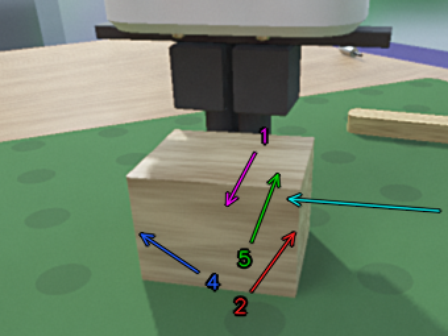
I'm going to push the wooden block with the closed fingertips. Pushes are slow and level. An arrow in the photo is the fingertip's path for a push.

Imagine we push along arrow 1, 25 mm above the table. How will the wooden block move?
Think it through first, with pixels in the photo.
The push goes from (254, 153) to (227, 204).
In the photo, it goes mostly down.
The center of mass is at (230, 206). Projected to the push's height, it's at (229, 199).
The push's line passes through the center of mass.
Pushing down, through the center of mass, slides it with almost no turn.
Answer: It slides along with almost no turn.
